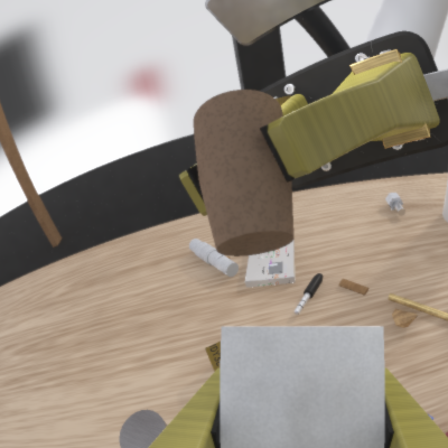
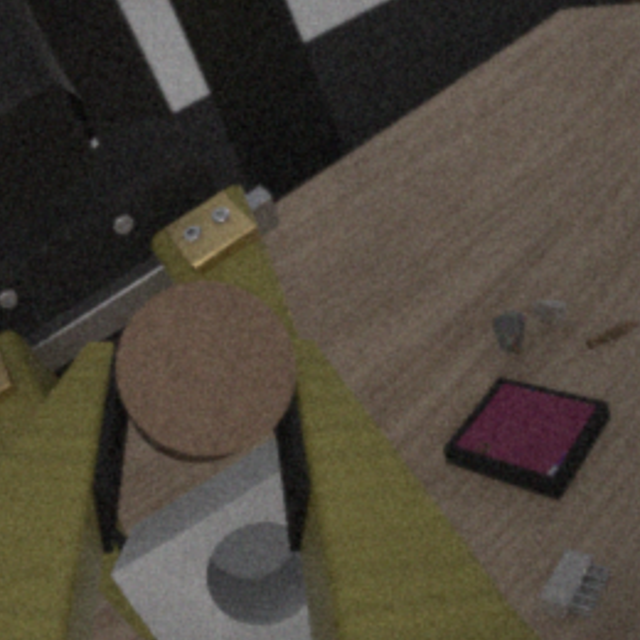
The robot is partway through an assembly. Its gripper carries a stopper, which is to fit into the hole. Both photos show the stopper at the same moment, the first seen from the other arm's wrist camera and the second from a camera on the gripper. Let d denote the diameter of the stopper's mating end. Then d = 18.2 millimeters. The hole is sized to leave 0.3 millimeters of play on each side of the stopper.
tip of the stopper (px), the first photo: [255, 244]
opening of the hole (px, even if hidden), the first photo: [292, 334]
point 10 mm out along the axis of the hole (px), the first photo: [292, 297]
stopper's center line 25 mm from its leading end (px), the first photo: [239, 134]
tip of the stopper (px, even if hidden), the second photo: [190, 411]
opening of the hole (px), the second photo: [262, 574]
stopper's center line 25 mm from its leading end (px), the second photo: [203, 374]
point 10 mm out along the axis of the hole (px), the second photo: [268, 592]
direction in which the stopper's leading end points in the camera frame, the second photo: [-0.03, 0.42, 0.90]
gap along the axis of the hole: 12.6 mm
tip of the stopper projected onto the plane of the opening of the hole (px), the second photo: [191, 407]
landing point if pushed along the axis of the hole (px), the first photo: [252, 312]
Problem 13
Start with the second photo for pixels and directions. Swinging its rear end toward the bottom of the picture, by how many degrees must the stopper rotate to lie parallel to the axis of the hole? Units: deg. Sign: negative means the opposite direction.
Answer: 12
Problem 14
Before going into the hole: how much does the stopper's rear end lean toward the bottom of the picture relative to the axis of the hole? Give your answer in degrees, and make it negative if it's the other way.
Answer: -12
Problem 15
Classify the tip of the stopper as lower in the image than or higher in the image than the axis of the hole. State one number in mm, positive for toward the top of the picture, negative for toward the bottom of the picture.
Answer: 28.8
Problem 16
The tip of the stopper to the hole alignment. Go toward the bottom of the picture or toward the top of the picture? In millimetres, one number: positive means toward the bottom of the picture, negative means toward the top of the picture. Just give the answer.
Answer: 28.8
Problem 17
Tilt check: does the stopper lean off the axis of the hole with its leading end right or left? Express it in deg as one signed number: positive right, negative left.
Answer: -4
